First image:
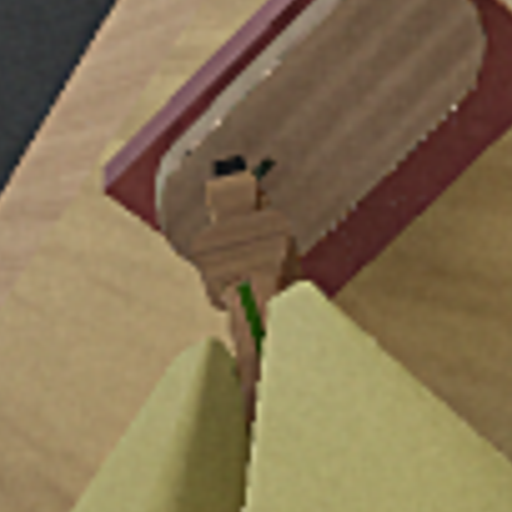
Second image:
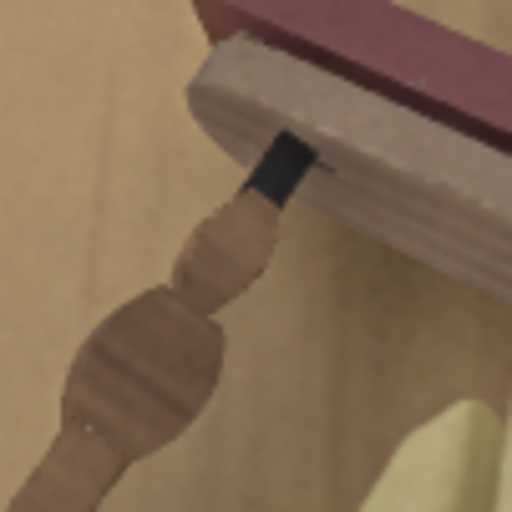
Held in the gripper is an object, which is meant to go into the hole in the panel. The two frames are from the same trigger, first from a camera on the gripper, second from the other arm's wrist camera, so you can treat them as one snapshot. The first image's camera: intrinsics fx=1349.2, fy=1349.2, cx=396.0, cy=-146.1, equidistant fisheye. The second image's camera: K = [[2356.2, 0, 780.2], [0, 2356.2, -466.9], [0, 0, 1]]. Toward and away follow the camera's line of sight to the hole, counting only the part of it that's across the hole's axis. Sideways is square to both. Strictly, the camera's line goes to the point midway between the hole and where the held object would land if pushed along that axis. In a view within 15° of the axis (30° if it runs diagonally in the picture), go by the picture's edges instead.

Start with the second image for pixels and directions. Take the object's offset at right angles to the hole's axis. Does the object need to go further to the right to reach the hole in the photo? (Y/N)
Y
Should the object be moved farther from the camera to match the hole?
Yes
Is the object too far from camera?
No
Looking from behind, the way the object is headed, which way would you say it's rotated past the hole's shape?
Clockwise.
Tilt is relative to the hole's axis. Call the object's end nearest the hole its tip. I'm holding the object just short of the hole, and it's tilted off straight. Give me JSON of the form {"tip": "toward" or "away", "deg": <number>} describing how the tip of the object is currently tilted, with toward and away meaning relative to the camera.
{"tip": "away", "deg": 3.3}
